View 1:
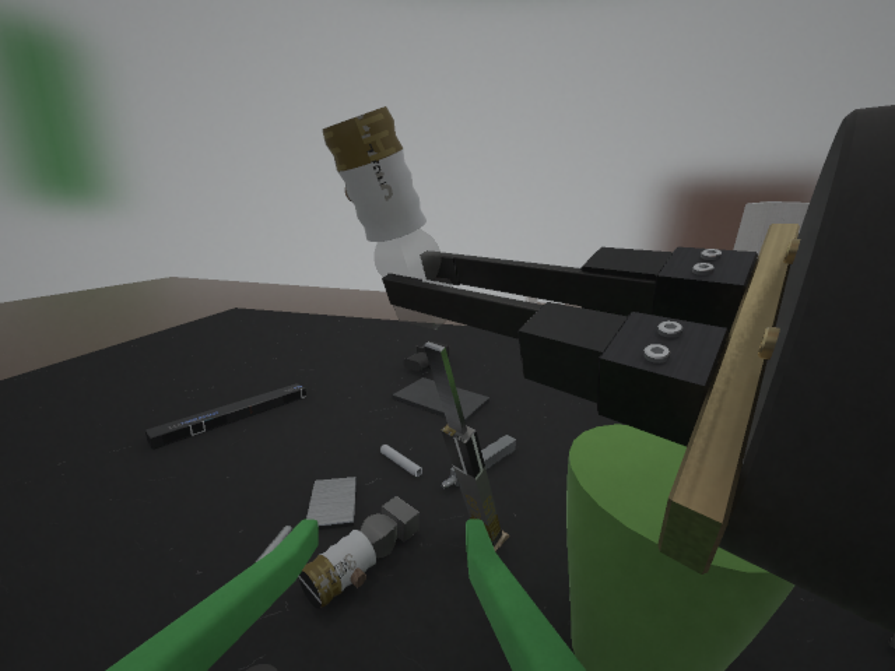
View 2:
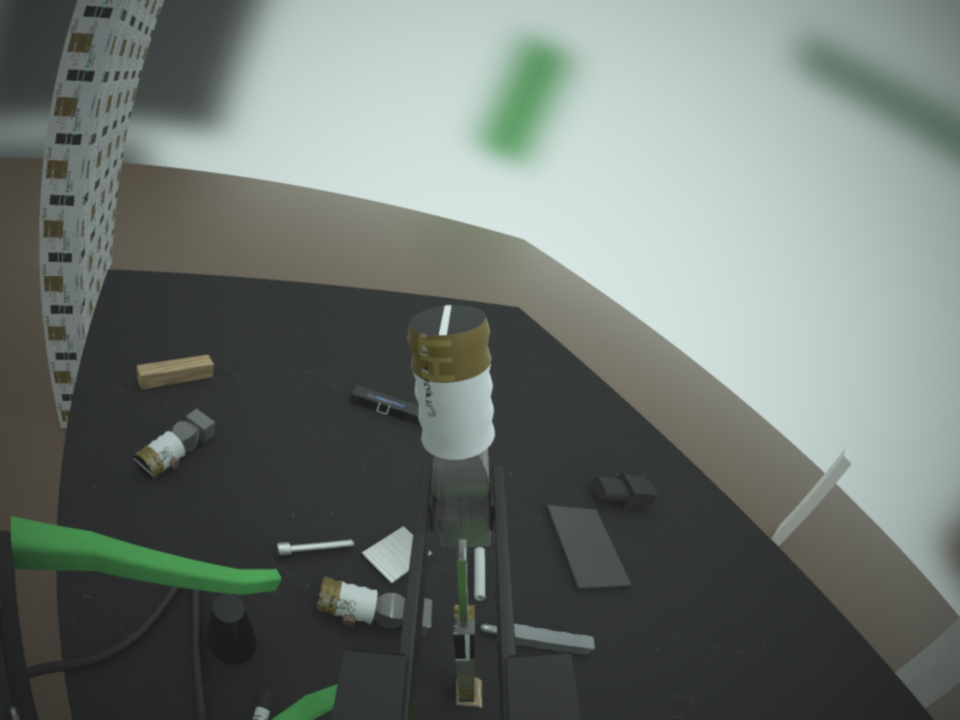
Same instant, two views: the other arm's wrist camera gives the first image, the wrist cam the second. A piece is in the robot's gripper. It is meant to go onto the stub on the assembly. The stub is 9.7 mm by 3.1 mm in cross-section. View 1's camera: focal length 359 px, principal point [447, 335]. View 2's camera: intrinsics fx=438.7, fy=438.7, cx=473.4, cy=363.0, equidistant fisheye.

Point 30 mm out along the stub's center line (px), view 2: [459, 488]

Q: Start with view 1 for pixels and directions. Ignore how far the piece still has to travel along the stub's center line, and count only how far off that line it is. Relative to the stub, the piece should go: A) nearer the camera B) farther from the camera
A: A
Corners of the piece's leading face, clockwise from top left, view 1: [398, 320], [422, 301], [460, 308], [436, 330]
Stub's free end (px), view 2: [461, 548]
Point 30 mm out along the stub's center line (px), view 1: [415, 280]
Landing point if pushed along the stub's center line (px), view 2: [467, 548]
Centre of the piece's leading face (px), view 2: [466, 523]
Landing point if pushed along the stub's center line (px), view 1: [436, 342]
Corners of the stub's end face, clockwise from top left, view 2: [459, 539], [464, 539], [463, 557], [459, 557]
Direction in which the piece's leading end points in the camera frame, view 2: [0.06, 0.90, 0.43]
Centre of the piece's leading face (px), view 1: [428, 314]
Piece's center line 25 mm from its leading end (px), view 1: [407, 257]

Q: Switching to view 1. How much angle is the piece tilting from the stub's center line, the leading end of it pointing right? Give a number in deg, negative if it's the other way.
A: 4

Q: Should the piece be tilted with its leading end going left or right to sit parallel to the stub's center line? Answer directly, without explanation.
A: Left
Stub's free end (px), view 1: [433, 345]
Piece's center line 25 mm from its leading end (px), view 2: [460, 464]
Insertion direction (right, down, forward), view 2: [0.00, 0.88, 0.47]

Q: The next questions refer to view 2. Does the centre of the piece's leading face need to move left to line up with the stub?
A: Yes
